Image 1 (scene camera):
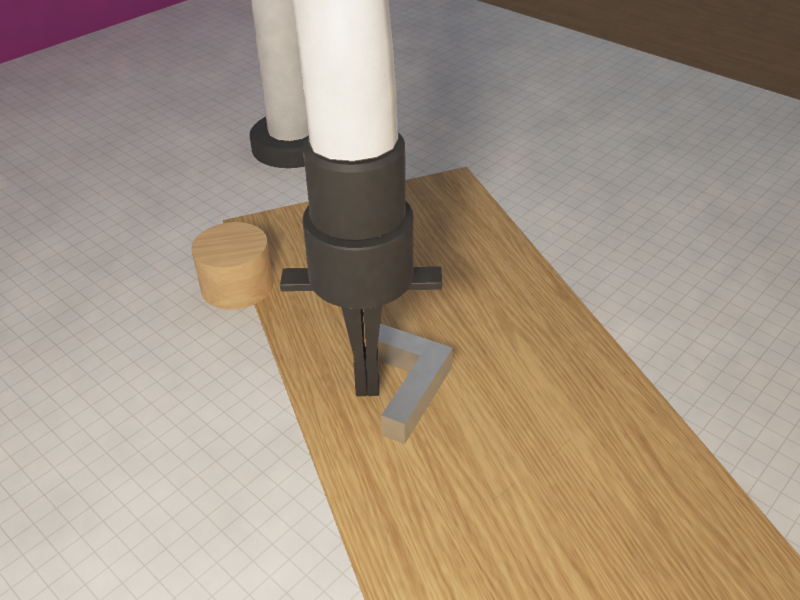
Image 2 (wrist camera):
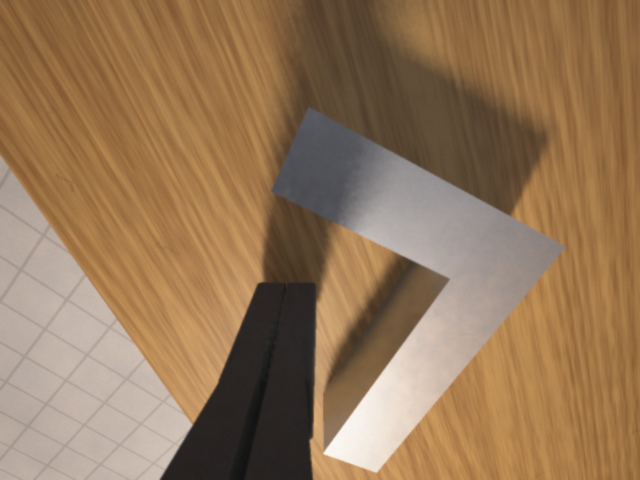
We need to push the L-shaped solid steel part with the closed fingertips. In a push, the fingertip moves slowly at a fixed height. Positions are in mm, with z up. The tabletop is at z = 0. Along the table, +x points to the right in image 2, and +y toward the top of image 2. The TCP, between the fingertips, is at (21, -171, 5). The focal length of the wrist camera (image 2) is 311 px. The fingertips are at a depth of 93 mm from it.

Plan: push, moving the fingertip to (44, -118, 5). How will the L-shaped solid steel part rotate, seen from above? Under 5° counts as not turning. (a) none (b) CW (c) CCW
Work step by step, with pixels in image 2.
The push goes from (287, 305) to (373, 114).
In image 2, it goes mostly up.
The center of mass is at (403, 291). Projected to the push's height, it's at (398, 281).
The push's line passes left of the center of mass.
Pushing up, left of the center of mass, turns it clockwise.
Answer: b

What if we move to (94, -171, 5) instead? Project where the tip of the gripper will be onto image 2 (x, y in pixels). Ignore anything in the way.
(531, 305)
